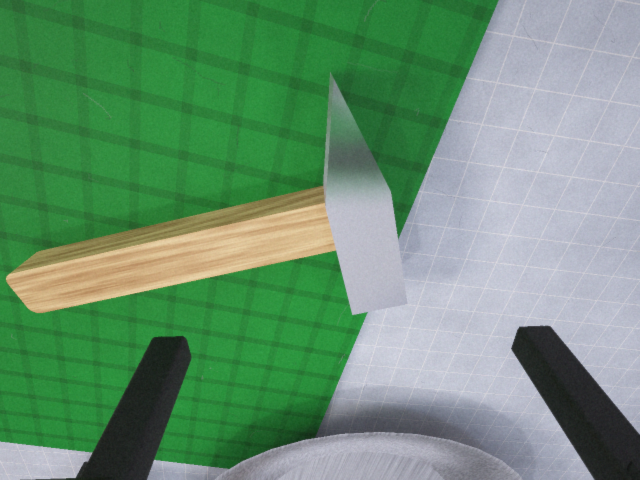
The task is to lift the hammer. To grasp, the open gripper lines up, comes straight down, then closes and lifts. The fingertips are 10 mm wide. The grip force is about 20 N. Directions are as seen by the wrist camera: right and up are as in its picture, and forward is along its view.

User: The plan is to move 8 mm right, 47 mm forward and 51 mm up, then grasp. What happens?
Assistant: It's held firmly, and lifts cleanly.
